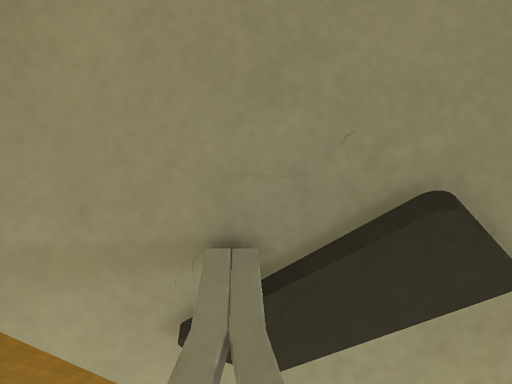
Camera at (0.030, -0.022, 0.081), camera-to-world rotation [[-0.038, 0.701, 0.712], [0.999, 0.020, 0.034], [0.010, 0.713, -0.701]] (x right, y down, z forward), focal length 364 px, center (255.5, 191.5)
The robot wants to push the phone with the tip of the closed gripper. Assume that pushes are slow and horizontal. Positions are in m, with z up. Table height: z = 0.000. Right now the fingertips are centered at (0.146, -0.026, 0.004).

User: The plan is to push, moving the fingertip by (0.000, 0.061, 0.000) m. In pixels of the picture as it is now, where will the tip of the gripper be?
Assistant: (393, 263)

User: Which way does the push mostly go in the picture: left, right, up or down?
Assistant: right

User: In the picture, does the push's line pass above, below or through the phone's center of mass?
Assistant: Above it

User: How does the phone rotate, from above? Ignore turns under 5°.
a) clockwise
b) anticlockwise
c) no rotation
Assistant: a
